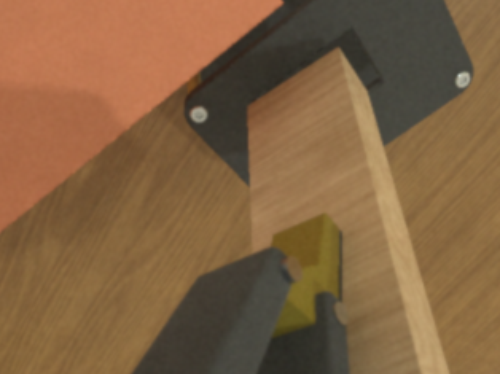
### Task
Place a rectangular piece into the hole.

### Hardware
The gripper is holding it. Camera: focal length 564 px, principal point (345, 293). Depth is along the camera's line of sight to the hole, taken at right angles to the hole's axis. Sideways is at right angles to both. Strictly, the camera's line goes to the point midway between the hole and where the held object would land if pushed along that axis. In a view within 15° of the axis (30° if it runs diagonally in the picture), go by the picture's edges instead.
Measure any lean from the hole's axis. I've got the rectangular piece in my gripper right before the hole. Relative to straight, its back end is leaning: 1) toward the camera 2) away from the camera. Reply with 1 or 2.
2
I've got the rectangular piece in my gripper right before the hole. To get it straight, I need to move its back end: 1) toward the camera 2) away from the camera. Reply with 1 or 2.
1
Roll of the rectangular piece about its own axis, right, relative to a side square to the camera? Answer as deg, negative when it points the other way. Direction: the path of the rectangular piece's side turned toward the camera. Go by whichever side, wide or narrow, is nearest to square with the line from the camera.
-25
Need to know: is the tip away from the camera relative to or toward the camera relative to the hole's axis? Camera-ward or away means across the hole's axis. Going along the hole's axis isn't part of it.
Toward
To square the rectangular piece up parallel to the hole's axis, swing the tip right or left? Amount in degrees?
Left, 8°
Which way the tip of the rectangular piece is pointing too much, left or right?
It points too much to the right.
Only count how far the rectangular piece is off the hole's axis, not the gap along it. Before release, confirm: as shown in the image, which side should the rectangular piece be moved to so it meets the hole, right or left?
Right
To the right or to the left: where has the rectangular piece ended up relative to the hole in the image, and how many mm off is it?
To the left, 4.7 mm
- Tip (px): (307, 99)
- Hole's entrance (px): (319, 91)
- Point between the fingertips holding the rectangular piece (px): (337, 264)
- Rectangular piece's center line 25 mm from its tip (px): (314, 144)
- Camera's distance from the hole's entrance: 19.9 cm
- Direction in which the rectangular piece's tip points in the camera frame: [-0.13, -0.76, 0.64]
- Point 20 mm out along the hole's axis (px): (333, 119)
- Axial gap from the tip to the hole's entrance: 5.6 mm
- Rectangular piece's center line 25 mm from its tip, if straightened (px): (324, 137)
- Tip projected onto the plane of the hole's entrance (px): (304, 91)
